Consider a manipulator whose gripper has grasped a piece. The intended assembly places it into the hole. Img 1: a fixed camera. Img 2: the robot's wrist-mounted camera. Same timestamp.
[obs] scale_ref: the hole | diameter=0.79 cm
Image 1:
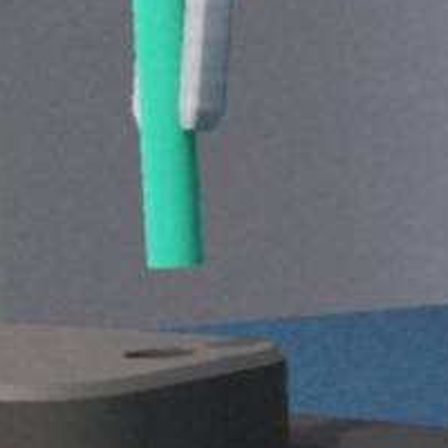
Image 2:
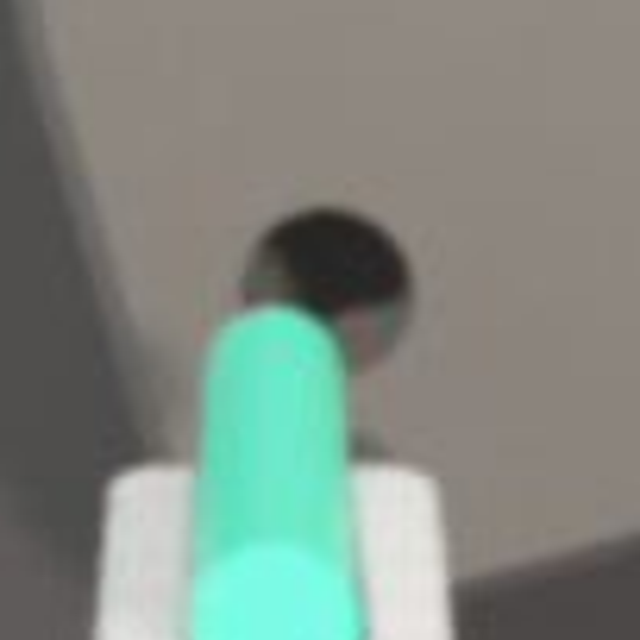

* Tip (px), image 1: (175, 265)
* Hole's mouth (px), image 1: (160, 353)
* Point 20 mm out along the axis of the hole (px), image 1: (151, 161)
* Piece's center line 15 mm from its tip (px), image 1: (167, 118)
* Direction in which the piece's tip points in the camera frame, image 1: [0.06, 0.99, 0.14]
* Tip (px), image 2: (273, 375)
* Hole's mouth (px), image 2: (326, 293)
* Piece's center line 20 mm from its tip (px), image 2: (273, 529)
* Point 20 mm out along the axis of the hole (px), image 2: (327, 427)
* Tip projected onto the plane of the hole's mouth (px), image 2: (276, 316)
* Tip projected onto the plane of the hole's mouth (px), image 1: (179, 354)
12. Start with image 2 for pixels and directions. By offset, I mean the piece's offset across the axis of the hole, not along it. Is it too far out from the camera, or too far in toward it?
Too far out from the camera, 1.1 mm.
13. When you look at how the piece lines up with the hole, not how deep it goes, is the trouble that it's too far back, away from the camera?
Yes
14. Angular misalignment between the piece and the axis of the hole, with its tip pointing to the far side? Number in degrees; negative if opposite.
0.1
